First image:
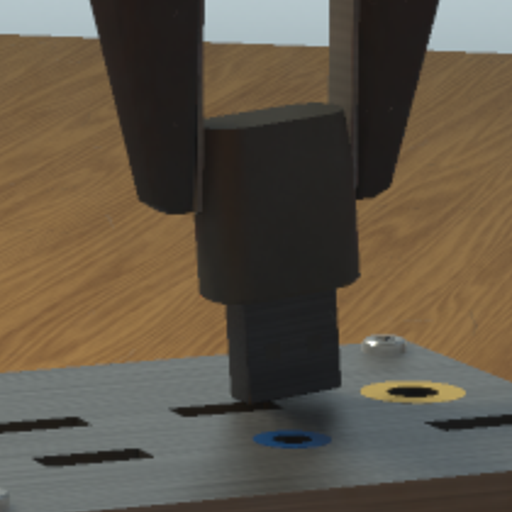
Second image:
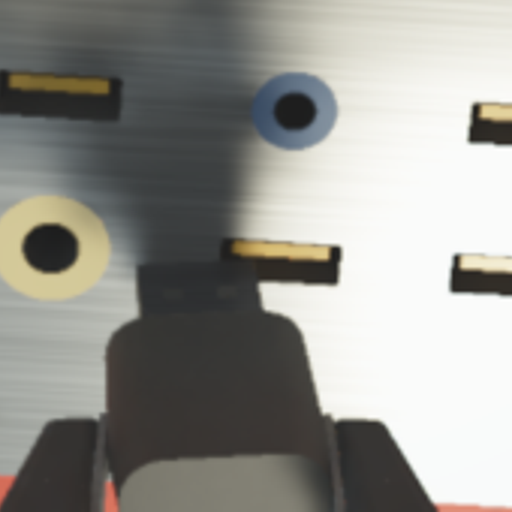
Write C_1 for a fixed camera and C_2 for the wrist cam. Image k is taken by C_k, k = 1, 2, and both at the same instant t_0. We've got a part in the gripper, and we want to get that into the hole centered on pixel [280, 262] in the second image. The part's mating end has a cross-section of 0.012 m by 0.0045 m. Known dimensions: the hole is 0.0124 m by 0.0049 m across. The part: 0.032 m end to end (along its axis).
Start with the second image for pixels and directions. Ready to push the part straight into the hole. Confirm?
Not yet. Tilt the part's tail end 5 degrees left, pivoting on its tip. Twist it 4 degrees clockwise, as seen from its tail end. Move the part 8.7 mm right and 1.3 mm closer to the camera. Then slide it straight in.
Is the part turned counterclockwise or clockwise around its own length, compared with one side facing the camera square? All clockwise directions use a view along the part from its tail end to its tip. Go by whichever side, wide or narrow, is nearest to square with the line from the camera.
Clockwise
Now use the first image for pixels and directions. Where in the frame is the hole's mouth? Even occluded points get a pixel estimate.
[226, 408]
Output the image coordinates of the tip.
[286, 393]
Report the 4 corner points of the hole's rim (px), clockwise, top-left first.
[166, 408], [267, 399], [286, 408], [184, 417]
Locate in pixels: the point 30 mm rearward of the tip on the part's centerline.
[270, 130]
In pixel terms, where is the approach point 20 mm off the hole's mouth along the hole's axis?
[228, 231]
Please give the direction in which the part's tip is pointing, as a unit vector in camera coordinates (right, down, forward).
[0.07, 0.98, 0.20]
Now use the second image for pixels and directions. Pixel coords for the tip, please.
[195, 280]
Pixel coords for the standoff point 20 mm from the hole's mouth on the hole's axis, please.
[292, 388]
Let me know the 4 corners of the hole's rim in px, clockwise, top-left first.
[221, 237], [344, 244], [339, 287], [217, 280]
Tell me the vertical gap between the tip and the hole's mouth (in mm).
0.6 mm
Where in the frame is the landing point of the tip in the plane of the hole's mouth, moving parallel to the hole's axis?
[195, 276]
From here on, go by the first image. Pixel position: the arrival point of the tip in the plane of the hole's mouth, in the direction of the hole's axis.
[286, 398]
